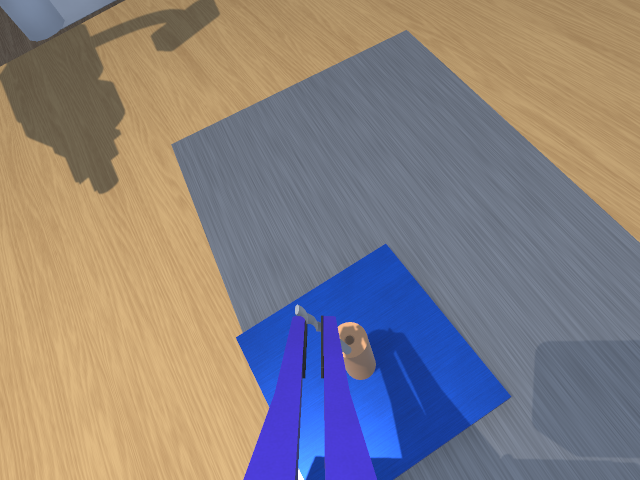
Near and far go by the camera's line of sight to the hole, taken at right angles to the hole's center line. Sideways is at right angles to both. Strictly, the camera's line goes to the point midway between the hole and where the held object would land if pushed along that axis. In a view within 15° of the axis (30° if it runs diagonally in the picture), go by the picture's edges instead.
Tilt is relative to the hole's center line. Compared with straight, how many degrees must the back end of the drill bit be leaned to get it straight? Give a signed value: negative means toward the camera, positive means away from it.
-5°

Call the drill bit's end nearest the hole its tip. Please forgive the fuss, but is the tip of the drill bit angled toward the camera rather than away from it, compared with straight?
Yes

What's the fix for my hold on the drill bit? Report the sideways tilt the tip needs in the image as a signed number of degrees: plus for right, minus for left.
-10°

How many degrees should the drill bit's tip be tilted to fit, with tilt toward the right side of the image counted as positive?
-10°

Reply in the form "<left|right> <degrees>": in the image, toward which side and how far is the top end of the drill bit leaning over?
left 10

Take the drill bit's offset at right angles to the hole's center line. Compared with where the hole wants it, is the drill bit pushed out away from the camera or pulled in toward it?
Pulled in

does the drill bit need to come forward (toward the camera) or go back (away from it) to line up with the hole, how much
back, 8 mm
